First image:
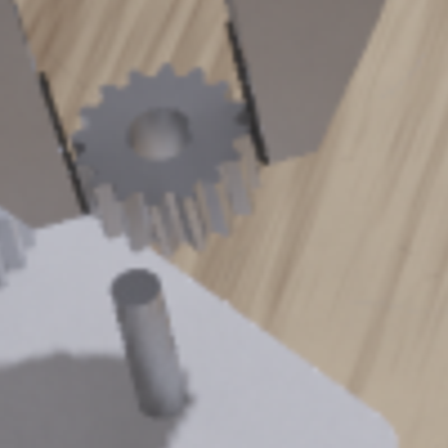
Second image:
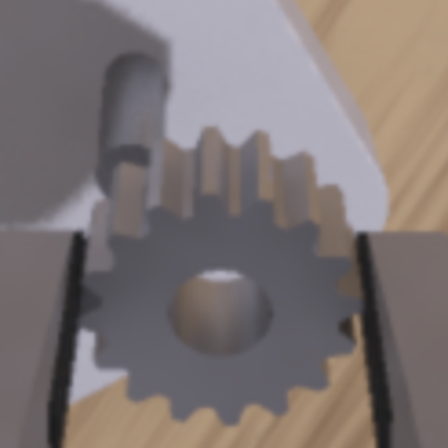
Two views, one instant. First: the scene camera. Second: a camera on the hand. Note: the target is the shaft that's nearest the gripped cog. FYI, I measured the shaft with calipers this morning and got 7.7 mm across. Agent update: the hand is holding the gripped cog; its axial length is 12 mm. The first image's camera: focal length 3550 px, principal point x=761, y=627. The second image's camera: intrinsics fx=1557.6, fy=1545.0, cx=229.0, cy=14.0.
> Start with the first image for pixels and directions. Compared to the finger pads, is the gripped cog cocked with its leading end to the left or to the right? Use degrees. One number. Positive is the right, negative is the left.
0

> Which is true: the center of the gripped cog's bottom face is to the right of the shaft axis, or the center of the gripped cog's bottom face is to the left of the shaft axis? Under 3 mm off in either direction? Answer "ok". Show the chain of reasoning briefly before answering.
Leading end at x=174, y=186, shaft at x=135, y=287
Gap along the axis ≈ 17.4 mm
Pushed straight on, it lands at x=192, y=265
Its miss has a component of 60.5 px to the right
Scale that way ≈ 6.71 px/mm
Offset = 60.5 / 6.71 = 9.0 mm
So: right

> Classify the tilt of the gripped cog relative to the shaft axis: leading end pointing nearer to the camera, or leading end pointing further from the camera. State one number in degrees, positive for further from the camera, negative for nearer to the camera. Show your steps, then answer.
If it were straight, the gripped cog would be seen about 44° from end-on
It's seen about 39° from end-on
Its back end leans 44 - 39 = 5° nearer to the camera, so its leading end points further from the camera
So: 5

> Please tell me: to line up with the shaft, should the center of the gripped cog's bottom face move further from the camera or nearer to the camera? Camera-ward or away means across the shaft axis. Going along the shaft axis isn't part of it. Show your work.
The first image: leading end at x=174, y=186, shaft at x=135, y=287
The second image: leading end at x=220, y=240, shaft at x=130, y=175
Let g be the gap along the axis, d the offset away from the first image's camera, and s the offset to the right in the first image
s ≈ 9.0 mm
In the first image it looks 13.1 mm out along the axis: 0.68 g + 0.74 d - 0.01 s = 13.1
In the second image it looks 6.1 mm out along the axis: 0.45 g - 0.89 d = 6.1
Solving: g = 17.3 mm, d = 1.9 mm
So: nearer
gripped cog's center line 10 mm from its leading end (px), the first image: x=162, y=143
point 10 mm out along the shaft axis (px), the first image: x=124, y=242
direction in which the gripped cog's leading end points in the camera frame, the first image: [0.03, 0.51, 0.86]
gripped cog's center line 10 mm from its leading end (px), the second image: x=220, y=300
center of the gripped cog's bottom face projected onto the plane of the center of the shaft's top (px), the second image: x=214, y=162
